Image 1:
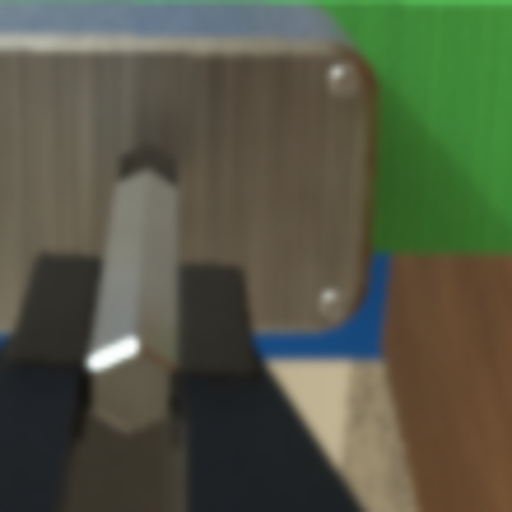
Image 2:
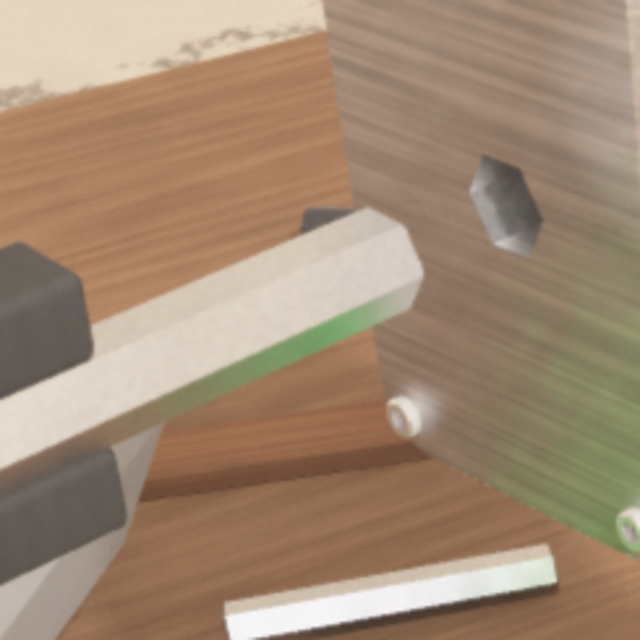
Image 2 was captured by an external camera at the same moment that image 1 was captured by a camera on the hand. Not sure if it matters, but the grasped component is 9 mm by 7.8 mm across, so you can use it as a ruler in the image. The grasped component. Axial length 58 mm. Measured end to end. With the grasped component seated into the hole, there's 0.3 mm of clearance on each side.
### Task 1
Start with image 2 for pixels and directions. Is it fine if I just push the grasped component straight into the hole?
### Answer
Not yet. Turn the grasped component 3.9° counterclockwise, as seen from its rear end. Then push it straight in.

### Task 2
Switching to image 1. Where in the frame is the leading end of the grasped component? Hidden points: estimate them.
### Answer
(145, 200)

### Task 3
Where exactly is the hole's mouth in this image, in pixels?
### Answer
(147, 175)

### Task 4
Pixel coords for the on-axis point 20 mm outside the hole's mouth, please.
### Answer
(144, 218)

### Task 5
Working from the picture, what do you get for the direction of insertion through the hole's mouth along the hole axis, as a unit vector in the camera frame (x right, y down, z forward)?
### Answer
[-0.06, -0.28, 0.96]

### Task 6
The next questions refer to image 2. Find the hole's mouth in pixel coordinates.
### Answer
(506, 206)

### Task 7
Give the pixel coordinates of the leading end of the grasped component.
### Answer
(394, 256)

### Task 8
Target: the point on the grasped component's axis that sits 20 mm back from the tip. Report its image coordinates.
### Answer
(199, 342)

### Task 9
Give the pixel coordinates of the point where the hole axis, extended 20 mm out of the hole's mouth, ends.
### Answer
(324, 287)

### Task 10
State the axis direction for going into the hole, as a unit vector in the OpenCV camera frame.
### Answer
[0.70, -0.46, 0.54]

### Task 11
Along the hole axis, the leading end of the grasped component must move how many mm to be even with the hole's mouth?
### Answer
12.6 mm

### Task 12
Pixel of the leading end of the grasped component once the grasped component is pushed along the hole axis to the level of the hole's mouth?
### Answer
(506, 206)

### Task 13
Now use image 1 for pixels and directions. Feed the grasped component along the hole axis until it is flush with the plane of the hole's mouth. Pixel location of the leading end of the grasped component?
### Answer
(147, 175)
